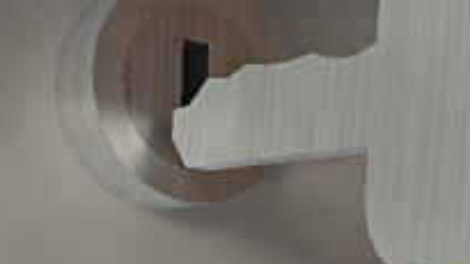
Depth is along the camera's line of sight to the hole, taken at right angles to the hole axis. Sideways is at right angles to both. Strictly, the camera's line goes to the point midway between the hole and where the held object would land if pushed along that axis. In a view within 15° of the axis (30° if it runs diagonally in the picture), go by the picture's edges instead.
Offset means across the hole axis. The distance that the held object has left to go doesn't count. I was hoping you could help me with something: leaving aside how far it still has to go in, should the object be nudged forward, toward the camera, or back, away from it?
back
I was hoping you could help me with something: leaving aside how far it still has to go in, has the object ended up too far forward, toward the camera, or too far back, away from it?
forward
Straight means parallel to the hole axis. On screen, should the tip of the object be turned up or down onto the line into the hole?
down
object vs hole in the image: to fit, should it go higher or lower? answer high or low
high
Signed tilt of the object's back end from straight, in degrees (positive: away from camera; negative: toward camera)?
-8°
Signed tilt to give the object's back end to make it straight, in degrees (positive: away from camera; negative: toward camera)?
+8°
